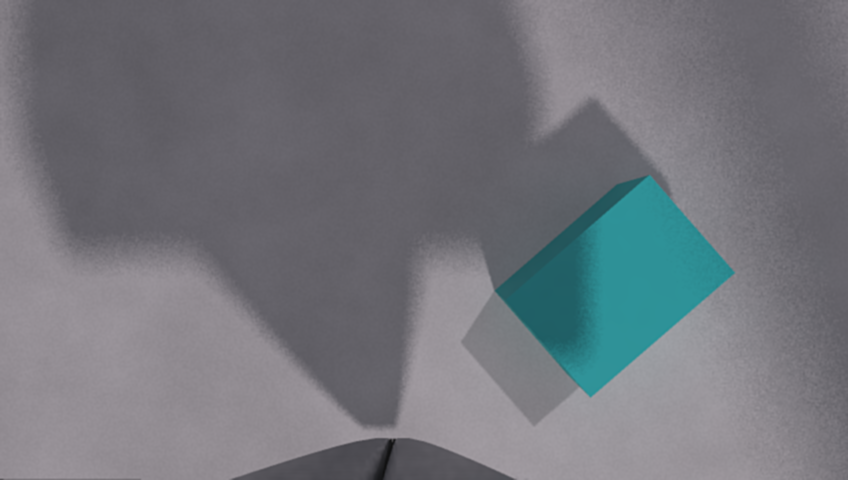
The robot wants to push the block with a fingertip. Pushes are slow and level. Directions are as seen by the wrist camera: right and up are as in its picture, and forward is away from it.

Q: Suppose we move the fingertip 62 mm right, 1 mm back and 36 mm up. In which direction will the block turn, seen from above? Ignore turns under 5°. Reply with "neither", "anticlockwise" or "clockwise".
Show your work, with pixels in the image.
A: The push goes from (392, 469) to (627, 334).
In the image, it goes mostly right.
The center of mass is at (604, 282).
The push's line passes below the center of mass.
Pushing right, below the center of mass, turns it counterclockwise.
Answer: anticlockwise
